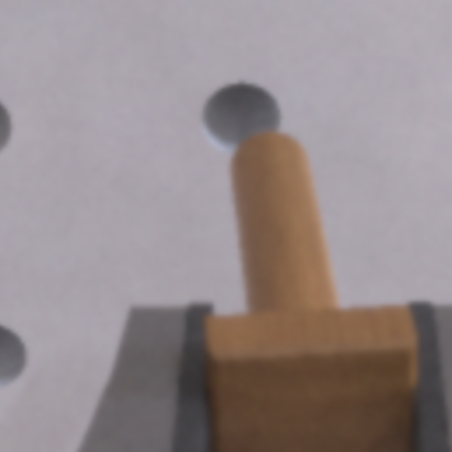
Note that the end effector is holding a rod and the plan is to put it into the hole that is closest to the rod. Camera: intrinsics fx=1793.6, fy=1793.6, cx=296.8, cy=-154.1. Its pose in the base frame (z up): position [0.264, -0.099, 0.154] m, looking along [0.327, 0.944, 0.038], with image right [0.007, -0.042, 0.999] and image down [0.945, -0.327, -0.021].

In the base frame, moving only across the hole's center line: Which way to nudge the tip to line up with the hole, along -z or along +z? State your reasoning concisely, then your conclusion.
Move right ≈ -2.2 mm, along [-0.02, 0.00, 1.00]
Move farther from the camera ≈ -0.5 mm, along [1.00, 0.00, 0.02]
z: -2.2 × 1.0 + -0.5 × 0.02 = -2.2 mm
So: -z
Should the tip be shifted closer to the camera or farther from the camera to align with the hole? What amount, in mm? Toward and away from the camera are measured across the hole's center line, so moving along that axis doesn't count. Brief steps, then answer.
Tip at [269, 167], hole at [241, 119]
Gap along the axis ≈ 7.8 mm
Pushed straight in, it lands at [267, 123]
Its miss has a component of 5.6 px farther from the camera
Scale that way ≈ 10.36 px/mm
Offset = 5.6 / 10.36 = 0.5 mm
So: 0.5 mm closer
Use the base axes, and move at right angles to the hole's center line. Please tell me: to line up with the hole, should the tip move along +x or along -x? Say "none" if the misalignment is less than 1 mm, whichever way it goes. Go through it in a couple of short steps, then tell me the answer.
Move right ≈ -2.2 mm, along [-0.02, 0.00, 1.00]
Move farther from the camera ≈ -0.5 mm, along [1.00, 0.00, 0.02]
x: -2.2 × -0.02 + -0.5 × 1.0 = -0.5 mm
So: none
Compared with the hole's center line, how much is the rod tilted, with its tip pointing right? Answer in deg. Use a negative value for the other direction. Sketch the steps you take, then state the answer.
Tip at [269, 167]
30 mm back along its center line: [305, 384]
If it were straight, that would be at [282, 391]
The difference has a component of 23.7 px right
At about 15.02 px/mm, that's 23.7 / 15.02 = 1.6 mm
Its back end leans asin(1.6 / 30) = 3° that way, so its tip points left
So: -3
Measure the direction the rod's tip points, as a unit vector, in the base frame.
[0.02, 1.00, -0.05]
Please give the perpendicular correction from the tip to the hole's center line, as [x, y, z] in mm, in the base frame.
[-0.5, 0.0, -2.2]
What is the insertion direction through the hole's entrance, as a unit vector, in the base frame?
[0.00, 1.00, 0.00]
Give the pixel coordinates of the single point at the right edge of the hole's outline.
[281, 117]
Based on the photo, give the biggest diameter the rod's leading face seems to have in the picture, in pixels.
80
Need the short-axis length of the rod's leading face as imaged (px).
71
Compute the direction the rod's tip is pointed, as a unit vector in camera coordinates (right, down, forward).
[-0.09, -0.31, 0.95]
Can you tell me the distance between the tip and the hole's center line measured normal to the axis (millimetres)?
2.3
